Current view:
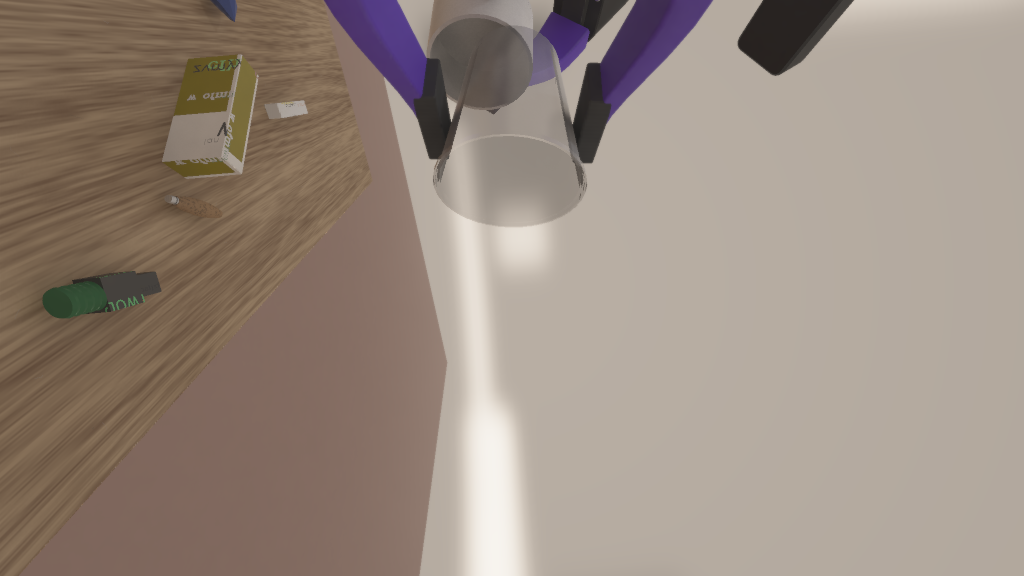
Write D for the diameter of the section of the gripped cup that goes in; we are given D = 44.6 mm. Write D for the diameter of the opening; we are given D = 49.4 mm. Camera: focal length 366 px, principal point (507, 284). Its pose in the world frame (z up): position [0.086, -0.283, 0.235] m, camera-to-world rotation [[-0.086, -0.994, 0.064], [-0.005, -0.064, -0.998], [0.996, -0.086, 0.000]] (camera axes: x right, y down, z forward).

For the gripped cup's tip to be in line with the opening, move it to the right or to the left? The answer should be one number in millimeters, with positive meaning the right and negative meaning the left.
-17.0

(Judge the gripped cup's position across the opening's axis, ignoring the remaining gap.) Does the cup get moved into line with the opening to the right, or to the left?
left

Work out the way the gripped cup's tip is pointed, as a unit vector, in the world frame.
[0.95, -0.29, 0.11]

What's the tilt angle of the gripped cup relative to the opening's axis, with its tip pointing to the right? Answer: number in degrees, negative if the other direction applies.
0

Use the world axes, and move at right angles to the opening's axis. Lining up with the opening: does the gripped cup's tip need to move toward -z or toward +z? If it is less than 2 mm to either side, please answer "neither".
-z

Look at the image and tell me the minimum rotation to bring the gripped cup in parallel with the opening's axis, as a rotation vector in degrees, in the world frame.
[0, 0, 1]

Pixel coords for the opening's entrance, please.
(480, 68)

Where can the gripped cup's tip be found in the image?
(514, 70)

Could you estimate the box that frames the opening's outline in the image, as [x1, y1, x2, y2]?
[429, 18, 529, 107]

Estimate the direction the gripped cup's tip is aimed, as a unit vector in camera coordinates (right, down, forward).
[0.03, -0.94, 0.35]

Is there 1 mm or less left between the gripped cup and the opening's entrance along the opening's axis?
yes

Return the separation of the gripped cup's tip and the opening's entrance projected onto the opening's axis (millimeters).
0.5 mm

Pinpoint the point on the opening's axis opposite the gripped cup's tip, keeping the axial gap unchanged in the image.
(479, 69)

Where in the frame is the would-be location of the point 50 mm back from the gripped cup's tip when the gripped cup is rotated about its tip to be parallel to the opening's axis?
(511, 152)

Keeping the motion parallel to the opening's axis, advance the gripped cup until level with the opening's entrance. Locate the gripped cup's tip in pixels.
(514, 70)
